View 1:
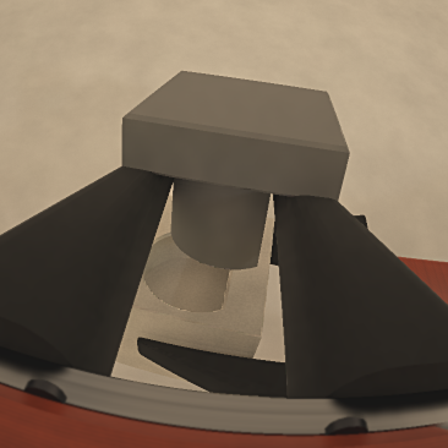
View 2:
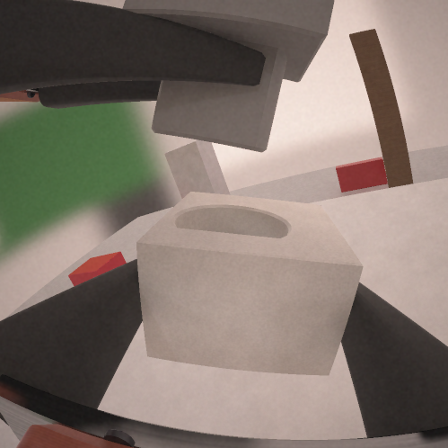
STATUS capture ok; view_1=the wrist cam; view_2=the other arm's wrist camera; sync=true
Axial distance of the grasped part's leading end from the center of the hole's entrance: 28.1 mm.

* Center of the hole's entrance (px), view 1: [196, 267]
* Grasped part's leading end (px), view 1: [228, 235]
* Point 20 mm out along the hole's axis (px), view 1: [202, 229]
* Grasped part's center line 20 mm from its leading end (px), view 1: [235, 181]
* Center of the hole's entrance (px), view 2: [232, 220]
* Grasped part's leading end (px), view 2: [208, 141]
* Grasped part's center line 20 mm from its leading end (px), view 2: [221, 81]
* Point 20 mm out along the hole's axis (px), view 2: [236, 165]
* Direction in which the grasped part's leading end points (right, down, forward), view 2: [-0.21, 0.93, 0.30]
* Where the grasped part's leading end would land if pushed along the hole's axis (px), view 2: [203, 225]
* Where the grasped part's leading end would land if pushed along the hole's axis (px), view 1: [215, 290]
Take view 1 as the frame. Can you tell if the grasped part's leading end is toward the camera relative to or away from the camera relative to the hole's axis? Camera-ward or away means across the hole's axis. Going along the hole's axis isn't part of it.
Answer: Toward
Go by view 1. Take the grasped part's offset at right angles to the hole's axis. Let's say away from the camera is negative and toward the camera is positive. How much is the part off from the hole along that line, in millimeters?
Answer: +9.5 mm
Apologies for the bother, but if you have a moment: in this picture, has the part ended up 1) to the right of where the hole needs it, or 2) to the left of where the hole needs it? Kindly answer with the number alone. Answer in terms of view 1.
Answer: 1
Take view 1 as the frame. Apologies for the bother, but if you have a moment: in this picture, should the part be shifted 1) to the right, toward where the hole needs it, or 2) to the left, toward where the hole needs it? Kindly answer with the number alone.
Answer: 2
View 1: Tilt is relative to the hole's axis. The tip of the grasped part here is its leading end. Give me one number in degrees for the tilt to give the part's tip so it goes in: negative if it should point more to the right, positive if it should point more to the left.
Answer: +4°
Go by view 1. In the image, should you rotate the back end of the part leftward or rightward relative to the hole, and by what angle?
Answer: Rightward, 4°
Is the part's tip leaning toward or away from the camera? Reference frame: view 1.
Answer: It's leaning toward the camera.
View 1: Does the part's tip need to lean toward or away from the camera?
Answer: It needs to lean away from the camera.
